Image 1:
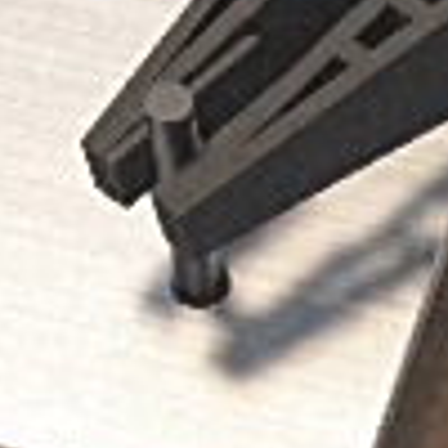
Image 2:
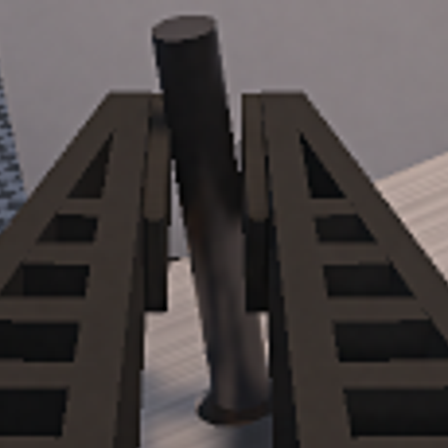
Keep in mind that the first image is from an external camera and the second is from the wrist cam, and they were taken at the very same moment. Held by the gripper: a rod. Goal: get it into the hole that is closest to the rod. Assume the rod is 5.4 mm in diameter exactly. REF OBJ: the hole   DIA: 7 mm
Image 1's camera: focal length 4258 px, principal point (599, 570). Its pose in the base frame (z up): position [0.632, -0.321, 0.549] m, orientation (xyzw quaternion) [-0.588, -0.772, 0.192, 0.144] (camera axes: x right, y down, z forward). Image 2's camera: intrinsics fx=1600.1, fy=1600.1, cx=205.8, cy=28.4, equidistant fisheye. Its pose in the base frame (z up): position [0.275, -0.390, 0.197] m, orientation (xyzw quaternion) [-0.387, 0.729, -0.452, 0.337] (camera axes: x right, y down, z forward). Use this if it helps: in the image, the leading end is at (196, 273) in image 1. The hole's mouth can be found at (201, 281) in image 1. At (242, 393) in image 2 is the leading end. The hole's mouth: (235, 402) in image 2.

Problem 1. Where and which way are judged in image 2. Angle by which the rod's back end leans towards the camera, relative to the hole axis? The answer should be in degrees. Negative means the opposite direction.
0.0

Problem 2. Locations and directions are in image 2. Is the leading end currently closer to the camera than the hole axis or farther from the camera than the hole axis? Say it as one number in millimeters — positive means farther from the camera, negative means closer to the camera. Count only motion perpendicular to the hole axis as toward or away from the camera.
0

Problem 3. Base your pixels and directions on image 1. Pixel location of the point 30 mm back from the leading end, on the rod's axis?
(173, 134)

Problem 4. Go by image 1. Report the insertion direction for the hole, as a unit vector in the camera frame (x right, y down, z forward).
[0.00, 0.47, 0.89]

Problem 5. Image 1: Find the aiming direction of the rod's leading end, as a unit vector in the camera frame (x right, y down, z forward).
[0.00, 0.47, 0.88]

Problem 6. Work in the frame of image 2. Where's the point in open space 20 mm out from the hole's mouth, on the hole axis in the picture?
(204, 214)

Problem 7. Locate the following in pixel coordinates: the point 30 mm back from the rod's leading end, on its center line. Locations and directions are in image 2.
(195, 99)

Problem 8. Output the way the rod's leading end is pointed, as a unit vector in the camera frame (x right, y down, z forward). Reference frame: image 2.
[0.14, 0.92, 0.36]

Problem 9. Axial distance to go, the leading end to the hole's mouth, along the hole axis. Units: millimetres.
1 mm

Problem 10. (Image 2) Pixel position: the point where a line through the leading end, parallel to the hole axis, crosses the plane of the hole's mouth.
(243, 402)

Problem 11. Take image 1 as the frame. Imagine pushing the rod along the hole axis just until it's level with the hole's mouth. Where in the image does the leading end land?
(197, 277)

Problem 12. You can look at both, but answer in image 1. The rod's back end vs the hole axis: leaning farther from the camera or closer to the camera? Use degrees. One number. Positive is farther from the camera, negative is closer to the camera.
0.0

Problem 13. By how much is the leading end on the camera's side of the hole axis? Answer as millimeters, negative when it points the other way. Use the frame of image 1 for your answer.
-1

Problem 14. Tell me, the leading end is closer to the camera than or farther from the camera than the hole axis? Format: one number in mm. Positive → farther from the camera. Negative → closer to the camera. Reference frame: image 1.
1
